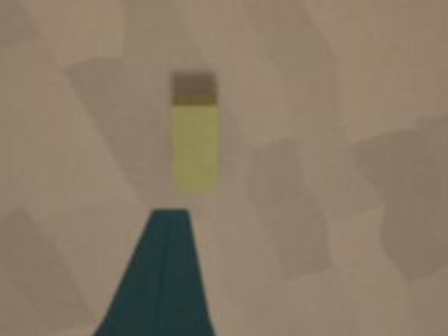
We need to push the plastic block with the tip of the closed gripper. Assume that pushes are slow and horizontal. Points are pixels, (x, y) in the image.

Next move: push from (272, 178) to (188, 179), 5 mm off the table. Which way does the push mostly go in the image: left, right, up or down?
left

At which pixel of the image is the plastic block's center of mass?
(195, 143)

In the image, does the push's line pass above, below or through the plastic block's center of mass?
Below it

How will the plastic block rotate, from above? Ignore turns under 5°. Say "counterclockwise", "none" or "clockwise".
clockwise
